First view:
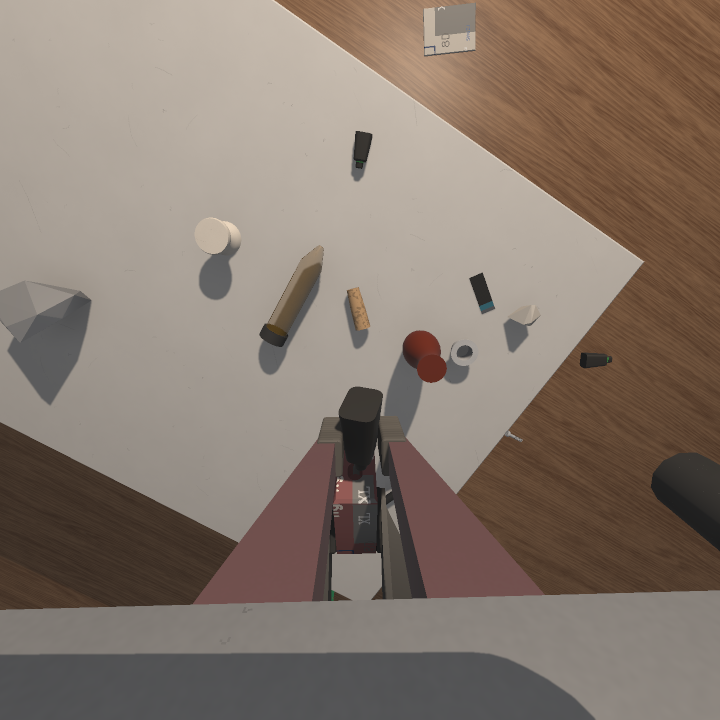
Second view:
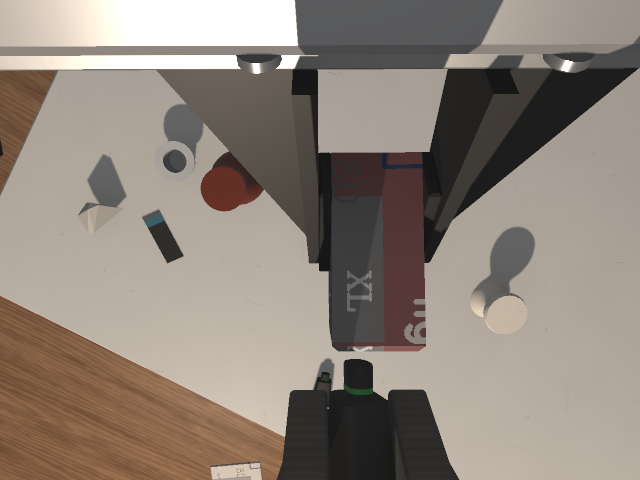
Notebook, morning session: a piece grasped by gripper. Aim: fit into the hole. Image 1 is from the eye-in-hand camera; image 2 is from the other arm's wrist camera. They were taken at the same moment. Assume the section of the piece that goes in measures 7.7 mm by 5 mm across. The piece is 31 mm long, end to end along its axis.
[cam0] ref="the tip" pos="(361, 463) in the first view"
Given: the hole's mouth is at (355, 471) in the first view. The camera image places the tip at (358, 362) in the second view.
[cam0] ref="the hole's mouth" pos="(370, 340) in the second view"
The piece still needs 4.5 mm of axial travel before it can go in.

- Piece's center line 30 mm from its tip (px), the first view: (361, 405)
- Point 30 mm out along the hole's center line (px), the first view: (353, 415)
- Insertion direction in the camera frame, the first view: [0.01, 0.84, 0.55]
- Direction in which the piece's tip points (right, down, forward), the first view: [0.00, 0.83, 0.55]
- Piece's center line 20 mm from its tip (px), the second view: (358, 462)
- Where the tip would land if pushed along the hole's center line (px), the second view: (357, 340)
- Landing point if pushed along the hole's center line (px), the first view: (361, 471)
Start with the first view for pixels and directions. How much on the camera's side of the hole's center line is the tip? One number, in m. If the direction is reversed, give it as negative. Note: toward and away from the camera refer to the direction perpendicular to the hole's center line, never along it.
0.000
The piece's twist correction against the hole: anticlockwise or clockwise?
The twist correction is anticlockwise.
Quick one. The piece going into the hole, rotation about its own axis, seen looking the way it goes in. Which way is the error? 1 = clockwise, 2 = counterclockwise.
1
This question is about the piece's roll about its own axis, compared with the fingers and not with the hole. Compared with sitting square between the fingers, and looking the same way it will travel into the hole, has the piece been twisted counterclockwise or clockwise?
clockwise
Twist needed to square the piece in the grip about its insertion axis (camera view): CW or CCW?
CCW
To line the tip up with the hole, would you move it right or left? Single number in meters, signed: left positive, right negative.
0.003
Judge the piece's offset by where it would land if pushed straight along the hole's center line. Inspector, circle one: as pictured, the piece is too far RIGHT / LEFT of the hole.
Right
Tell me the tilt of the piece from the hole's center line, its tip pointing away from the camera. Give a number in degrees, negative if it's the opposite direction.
0
